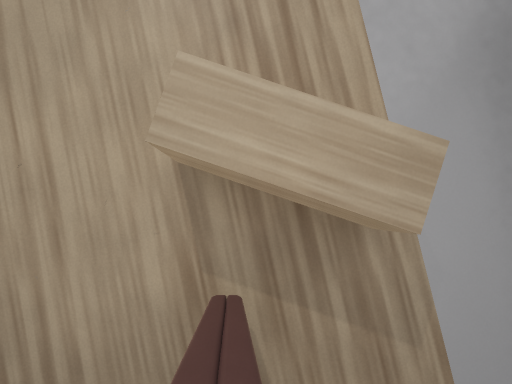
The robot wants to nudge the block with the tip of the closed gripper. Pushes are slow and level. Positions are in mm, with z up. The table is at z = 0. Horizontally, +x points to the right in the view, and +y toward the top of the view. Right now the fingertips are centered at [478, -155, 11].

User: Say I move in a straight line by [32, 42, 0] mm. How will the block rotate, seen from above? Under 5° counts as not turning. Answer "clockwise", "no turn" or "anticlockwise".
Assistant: anticlockwise
